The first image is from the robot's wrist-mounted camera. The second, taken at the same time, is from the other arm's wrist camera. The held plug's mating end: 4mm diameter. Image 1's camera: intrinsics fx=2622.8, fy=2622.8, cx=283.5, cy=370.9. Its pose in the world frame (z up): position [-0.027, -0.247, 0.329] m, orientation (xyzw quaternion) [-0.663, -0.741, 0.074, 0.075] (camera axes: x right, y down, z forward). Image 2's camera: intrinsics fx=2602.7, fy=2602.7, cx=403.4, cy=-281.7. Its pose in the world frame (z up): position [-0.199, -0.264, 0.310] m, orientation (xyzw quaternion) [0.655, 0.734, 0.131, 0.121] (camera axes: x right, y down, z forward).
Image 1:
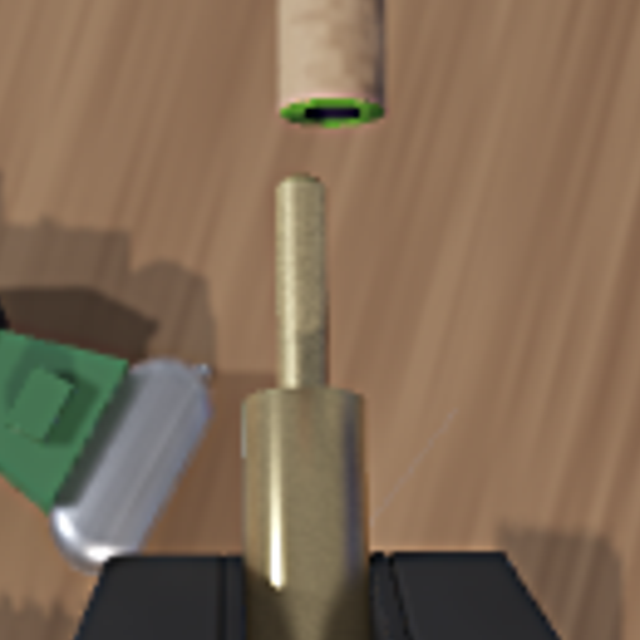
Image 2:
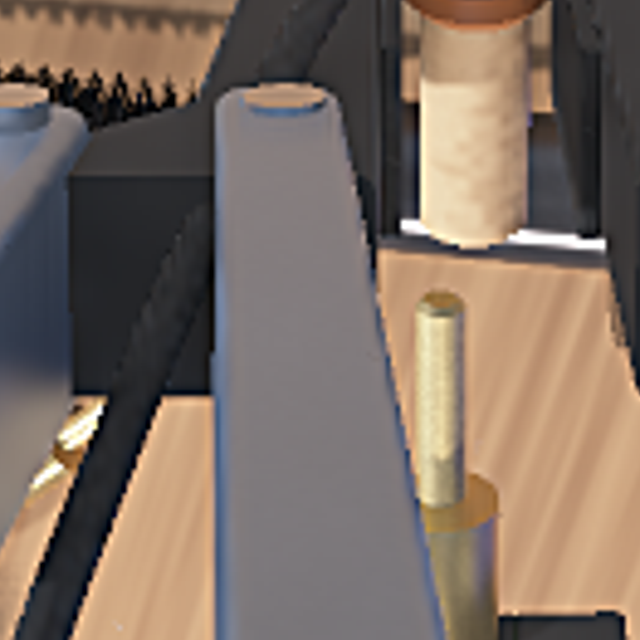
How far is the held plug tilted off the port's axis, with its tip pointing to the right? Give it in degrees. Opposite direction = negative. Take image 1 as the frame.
-1
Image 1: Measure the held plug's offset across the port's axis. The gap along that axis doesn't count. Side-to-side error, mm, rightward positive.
-2.5 mm
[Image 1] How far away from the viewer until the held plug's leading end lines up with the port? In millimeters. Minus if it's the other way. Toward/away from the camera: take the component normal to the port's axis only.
2.4
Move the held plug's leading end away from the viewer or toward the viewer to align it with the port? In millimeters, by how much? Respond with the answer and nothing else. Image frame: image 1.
away, 2.4 mm
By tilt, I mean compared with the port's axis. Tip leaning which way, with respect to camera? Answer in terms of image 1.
Away from the camera.
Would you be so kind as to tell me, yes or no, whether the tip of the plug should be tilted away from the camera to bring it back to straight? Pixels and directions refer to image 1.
No
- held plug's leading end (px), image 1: [300, 181]
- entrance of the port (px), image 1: [332, 112]
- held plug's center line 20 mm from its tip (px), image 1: [304, 428]
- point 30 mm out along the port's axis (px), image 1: [334, 488]
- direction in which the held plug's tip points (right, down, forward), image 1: [-0.01, -0.96, 0.29]
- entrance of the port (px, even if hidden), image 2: [473, 216]
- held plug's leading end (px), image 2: [440, 298]
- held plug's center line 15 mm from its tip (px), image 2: [441, 466]
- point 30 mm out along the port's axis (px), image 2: [469, 521]
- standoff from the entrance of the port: 6.2 mm
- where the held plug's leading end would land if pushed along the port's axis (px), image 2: [440, 232]
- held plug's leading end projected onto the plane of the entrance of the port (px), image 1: [300, 104]
